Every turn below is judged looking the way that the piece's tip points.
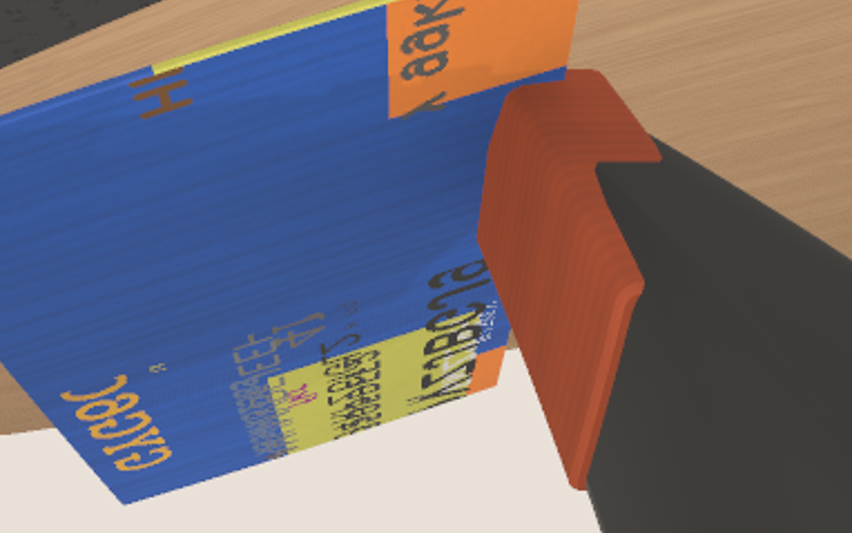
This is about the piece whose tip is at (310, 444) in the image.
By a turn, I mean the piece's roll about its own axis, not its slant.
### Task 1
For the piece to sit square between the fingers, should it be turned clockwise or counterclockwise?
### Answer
Clockwise
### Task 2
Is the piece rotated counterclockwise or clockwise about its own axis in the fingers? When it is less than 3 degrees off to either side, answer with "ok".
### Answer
Counterclockwise
